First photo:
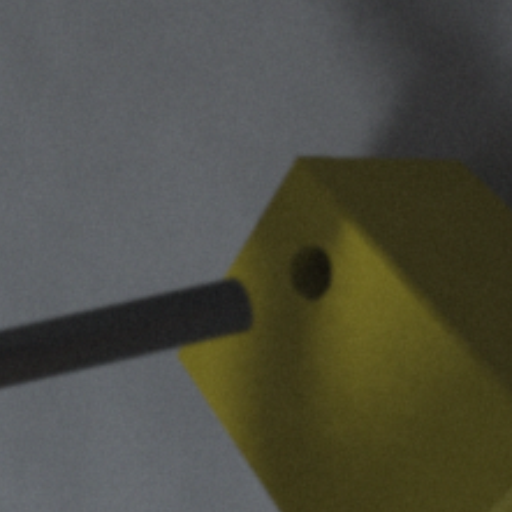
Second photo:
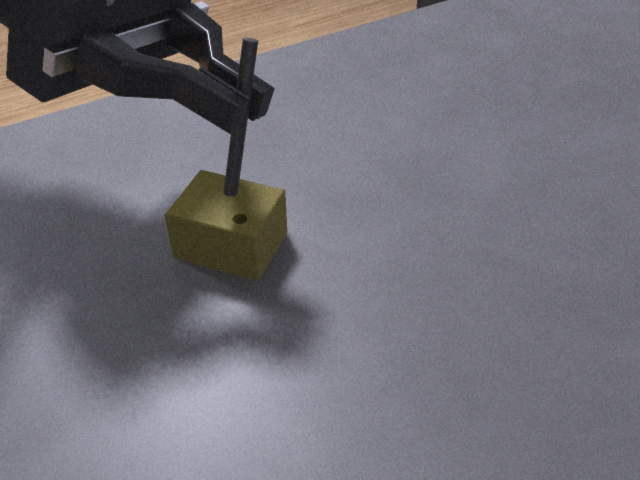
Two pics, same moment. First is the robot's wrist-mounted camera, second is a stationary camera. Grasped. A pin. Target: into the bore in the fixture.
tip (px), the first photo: (239, 304)
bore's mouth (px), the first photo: (309, 272)
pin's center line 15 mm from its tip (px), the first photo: (118, 332)
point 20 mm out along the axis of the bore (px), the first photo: (178, 275)
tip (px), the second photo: (230, 193)
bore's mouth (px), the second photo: (240, 218)
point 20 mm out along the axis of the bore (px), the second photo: (236, 185)
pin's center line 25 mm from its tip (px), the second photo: (237, 141)
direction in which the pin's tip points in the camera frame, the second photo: [-0.17, 0.88, 0.45]
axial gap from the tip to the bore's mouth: 13 mm
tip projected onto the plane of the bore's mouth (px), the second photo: (233, 215)
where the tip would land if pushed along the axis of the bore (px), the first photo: (324, 301)
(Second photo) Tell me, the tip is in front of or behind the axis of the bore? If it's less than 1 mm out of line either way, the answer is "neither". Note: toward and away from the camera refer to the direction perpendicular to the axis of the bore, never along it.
behind
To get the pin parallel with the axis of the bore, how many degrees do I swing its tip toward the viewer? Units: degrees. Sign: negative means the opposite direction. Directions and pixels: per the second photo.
-14.8
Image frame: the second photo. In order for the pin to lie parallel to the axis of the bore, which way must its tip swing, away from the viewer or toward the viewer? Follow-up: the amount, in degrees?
14.8 degrees away
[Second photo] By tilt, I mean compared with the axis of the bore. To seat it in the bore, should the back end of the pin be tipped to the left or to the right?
left
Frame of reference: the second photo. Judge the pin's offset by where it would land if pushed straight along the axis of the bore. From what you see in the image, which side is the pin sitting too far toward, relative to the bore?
The left
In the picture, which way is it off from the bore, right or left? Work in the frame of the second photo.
left
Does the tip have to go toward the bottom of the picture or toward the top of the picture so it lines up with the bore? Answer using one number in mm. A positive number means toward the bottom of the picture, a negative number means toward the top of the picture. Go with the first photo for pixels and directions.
-4
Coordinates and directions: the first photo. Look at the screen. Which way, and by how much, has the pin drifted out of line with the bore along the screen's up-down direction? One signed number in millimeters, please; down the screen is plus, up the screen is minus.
+4 mm
